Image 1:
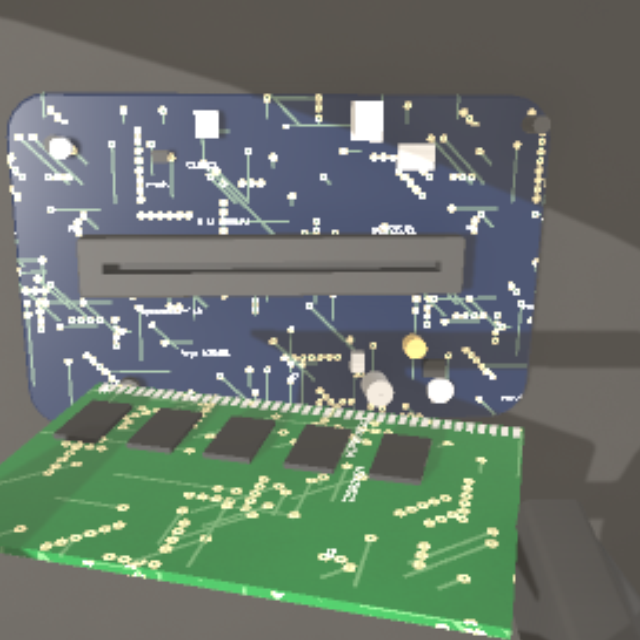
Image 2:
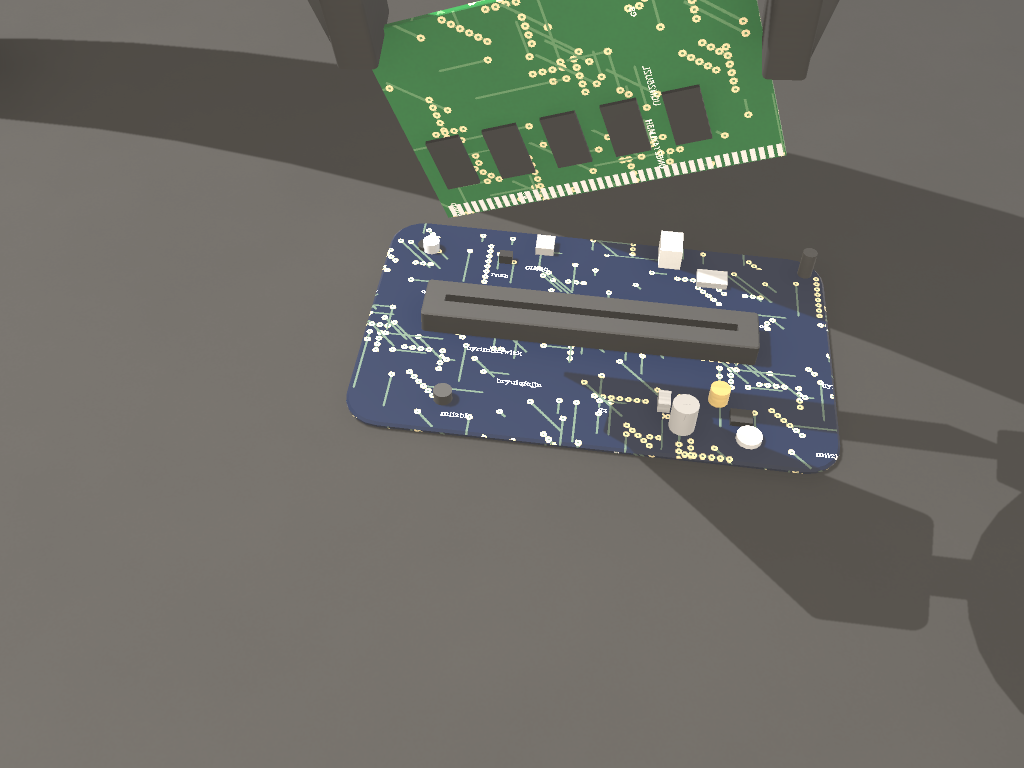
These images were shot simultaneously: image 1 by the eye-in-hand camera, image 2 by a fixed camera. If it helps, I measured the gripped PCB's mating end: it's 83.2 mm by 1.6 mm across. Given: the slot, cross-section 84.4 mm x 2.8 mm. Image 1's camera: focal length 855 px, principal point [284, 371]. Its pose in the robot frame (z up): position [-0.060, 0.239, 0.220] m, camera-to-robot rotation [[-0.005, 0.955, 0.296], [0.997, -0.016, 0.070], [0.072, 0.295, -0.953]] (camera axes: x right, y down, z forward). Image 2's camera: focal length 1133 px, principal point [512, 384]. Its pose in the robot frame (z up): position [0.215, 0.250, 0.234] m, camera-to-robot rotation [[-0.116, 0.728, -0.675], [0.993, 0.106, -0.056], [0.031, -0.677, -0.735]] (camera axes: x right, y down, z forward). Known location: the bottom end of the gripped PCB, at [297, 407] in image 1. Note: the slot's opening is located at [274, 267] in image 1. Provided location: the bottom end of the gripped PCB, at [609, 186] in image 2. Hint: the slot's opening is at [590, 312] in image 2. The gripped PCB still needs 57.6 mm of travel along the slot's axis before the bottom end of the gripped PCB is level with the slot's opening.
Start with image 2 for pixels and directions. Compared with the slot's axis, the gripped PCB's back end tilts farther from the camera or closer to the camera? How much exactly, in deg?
Closer, 6°
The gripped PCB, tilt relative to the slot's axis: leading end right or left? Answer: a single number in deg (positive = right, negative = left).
20
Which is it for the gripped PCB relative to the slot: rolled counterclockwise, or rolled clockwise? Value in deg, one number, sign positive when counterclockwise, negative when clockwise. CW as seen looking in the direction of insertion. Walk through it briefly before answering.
Across its leading end, its midline runs from [456, 214] to [777, 155]
Matched to the slot, that would run from [456, 213] to [777, 156]
So it's rolled about 1° counterclockwise
Answer: 1
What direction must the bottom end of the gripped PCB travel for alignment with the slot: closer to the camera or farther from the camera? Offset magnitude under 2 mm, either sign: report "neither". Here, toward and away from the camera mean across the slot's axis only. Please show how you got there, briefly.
Leading end at [609, 186], slot at [590, 312]
Gap along the axis ≈ 57.6 mm
Pushed straight in, it lands at [590, 353]
Its miss has a component of 41.1 px closer to the camera
Scale that way ≈ 2.49 px/mm
Offset = 41.1 / 2.49 = 16.5 mm
Answer: Farther
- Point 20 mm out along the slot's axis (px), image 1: [279, 283]
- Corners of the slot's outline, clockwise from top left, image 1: [105, 263], [438, 260], [437, 271], [106, 274]
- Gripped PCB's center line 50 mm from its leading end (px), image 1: [203, 556]
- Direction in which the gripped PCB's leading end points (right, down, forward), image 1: [0.27, -0.38, 0.88]
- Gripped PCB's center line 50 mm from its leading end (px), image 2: [547, 11]
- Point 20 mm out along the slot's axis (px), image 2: [596, 259]
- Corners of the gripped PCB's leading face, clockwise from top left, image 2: [456, 212], [777, 152], [778, 157], [455, 217]
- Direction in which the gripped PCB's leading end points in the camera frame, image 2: [0.32, 0.59, 0.74]
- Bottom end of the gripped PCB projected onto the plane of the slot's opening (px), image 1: [277, 331]
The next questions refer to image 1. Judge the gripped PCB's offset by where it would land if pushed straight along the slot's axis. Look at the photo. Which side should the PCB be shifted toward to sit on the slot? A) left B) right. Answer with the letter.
A
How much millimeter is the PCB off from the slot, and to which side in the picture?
0.9 mm to the right
